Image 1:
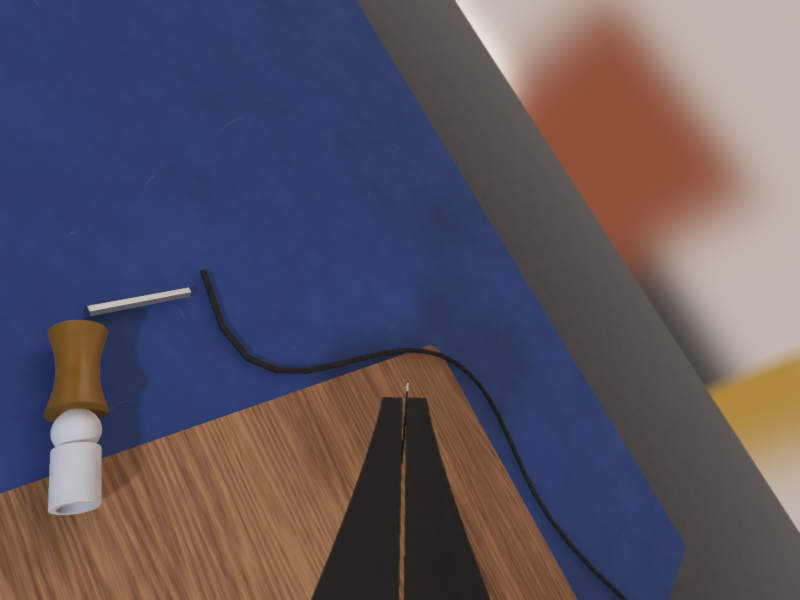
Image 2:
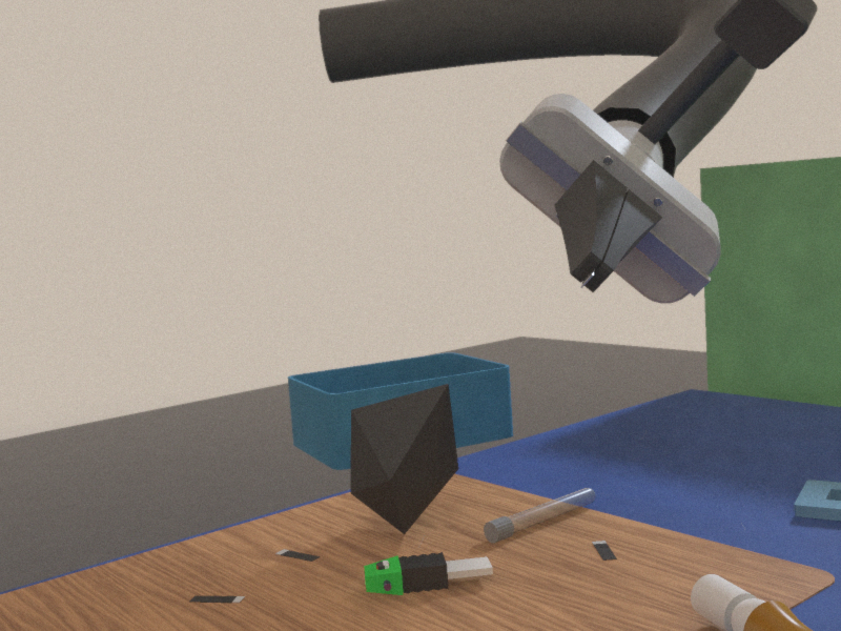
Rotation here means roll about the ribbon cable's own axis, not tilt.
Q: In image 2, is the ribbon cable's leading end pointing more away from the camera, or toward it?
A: toward

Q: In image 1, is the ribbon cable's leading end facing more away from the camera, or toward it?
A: away
